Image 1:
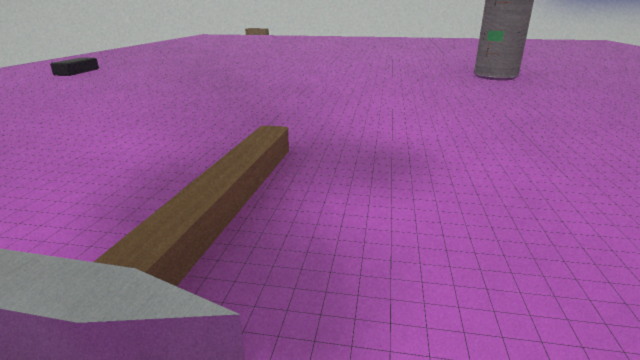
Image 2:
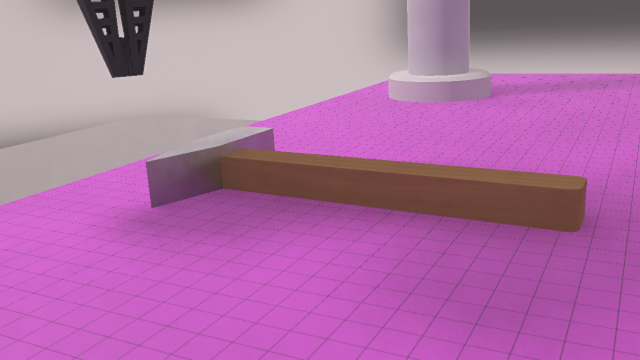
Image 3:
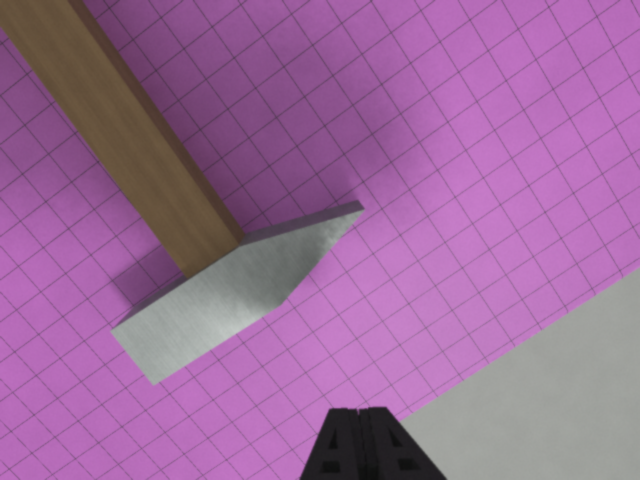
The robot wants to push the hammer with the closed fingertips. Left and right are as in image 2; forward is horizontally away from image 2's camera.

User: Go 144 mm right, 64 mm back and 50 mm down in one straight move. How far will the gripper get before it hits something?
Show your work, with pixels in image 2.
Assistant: Path of the gripper's tip: [127, 76] to [460, 203]
Height above the table: 53 mm to 3 mm
After 122 mm, a finger hits the hammer at [360, 164].
Answer: About 122 mm
